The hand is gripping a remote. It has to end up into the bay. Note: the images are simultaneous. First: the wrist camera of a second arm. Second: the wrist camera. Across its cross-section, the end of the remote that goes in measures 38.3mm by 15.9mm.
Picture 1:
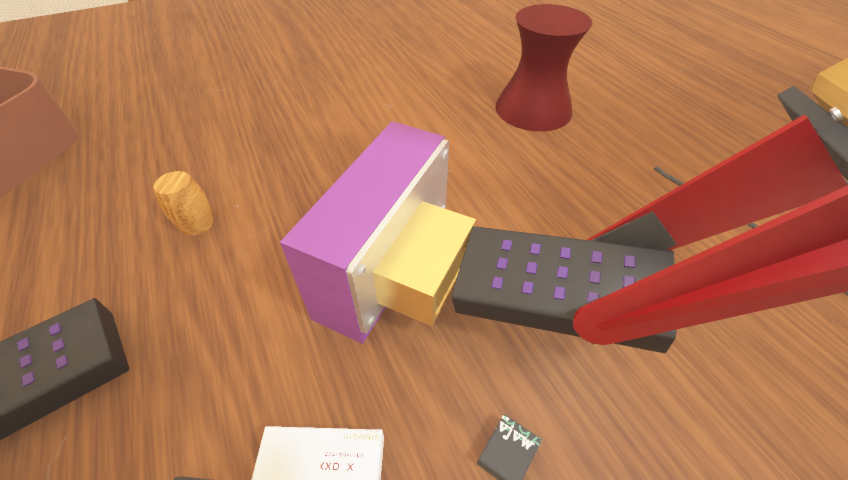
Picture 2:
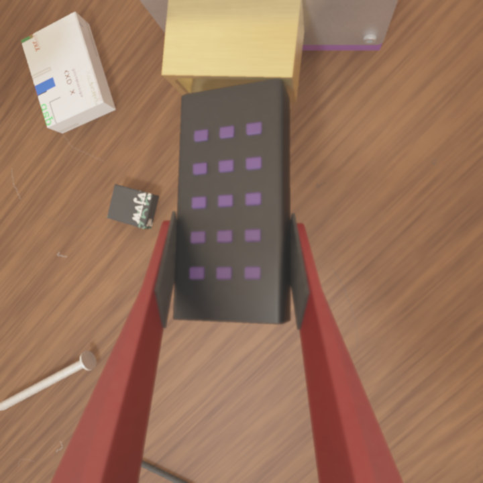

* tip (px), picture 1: x=464, y=268
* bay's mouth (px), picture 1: x=454, y=271
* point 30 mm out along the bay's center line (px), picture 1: x=519, y=296
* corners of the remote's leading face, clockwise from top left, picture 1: x=473, y=223, x=476, y=244, x=455, y=314, x=450, y=296
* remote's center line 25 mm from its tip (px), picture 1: x=521, y=277
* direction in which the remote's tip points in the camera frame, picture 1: [-0.94, -0.13, 0.33]
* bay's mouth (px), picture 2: x=232, y=89
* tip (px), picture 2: x=235, y=97
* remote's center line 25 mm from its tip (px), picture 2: x=234, y=162
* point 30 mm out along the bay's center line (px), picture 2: x=224, y=169
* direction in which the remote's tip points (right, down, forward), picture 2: [0.01, -0.99, 0.13]
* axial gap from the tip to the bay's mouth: 3.8 mm
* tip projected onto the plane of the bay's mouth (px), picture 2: x=236, y=87
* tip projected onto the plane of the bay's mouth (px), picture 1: x=456, y=265
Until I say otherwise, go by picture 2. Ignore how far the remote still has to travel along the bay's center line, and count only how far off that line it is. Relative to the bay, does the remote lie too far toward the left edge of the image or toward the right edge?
It lies too far toward the right edge.
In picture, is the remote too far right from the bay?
Yes
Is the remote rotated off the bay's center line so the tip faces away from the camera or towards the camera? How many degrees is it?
away, 11 degrees
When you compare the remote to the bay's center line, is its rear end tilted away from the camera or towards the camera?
towards
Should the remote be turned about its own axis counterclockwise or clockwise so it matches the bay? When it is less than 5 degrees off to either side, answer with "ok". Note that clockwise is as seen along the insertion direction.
clockwise
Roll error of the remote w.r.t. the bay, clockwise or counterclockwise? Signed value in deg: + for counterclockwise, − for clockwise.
6
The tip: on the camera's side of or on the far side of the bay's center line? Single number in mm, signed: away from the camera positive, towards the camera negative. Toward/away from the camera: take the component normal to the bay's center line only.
-2.6
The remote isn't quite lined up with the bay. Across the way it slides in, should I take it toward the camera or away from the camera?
away
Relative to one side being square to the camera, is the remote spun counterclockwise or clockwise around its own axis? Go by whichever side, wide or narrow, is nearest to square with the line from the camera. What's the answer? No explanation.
counterclockwise
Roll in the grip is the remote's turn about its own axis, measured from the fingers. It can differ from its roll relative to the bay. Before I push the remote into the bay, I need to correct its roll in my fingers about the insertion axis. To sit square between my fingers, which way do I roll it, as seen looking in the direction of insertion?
Clockwise
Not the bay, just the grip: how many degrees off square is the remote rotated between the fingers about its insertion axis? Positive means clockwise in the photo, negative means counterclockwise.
-19°
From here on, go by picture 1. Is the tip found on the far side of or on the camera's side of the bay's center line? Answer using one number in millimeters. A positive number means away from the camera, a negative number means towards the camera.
-0.5
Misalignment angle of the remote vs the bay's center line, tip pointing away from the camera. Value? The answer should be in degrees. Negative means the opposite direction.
4
